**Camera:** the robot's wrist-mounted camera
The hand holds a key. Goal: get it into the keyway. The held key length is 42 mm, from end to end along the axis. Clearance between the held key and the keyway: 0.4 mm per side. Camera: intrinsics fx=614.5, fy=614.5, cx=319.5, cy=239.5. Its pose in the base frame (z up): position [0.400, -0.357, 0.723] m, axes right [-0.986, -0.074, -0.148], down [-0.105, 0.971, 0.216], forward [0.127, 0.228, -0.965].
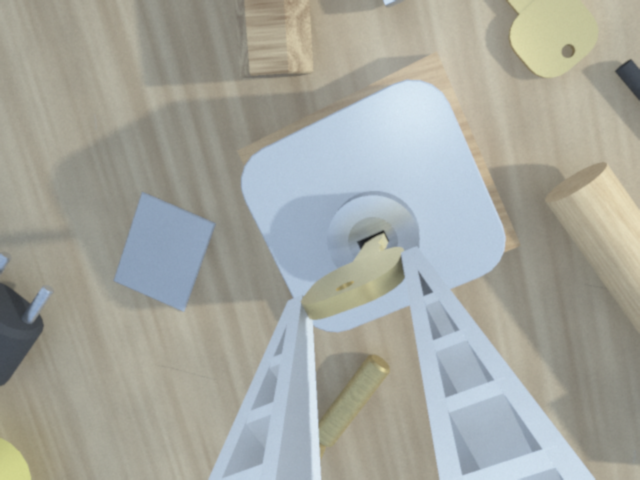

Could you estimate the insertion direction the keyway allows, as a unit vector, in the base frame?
[0.00, 0.00, -1.00]

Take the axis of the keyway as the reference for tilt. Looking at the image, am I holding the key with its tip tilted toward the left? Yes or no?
No

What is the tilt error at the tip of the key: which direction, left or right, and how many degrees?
Right, 7°

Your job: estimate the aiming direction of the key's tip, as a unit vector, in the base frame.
[-0.12, -0.09, -0.99]

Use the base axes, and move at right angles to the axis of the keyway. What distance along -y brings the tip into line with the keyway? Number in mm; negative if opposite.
-1.5

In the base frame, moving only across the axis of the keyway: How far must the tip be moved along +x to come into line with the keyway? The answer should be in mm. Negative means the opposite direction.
2.5

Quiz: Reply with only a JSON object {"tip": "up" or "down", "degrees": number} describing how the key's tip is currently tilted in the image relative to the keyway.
{"tip": "up", "degrees": 5}

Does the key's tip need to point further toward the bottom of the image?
Yes

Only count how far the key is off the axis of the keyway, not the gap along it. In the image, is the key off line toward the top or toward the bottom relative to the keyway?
Toward the top

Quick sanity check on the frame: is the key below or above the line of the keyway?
Above
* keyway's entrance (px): [372, 241]
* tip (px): [382, 239]
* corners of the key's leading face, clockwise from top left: [376, 236], [383, 233], [388, 242], [380, 245]
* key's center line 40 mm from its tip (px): [346, 297]
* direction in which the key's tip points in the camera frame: [0.27, -0.29, 0.92]
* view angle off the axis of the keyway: 13°

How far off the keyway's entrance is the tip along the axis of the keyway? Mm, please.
Hard to tell when looking along the axis: roughly 0 to 18 mm. A side view would settle it.
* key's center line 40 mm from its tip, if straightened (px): [372, 283]
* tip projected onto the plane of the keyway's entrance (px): [382, 236]
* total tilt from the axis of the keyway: 9°
